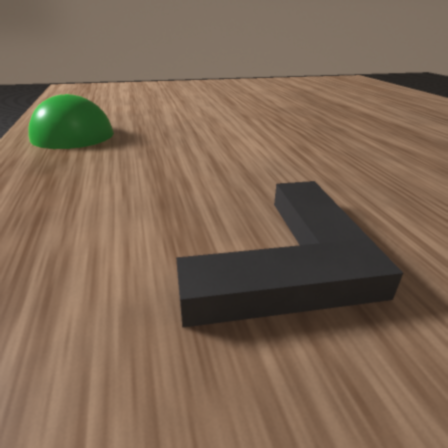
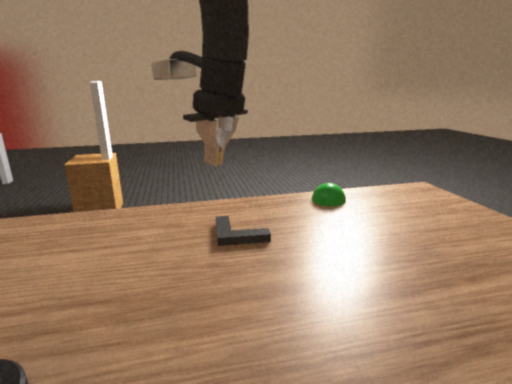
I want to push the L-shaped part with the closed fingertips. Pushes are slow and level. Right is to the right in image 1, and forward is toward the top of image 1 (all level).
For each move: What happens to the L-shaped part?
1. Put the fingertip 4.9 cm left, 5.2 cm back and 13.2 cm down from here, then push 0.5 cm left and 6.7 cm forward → It slides along with almost no turn.
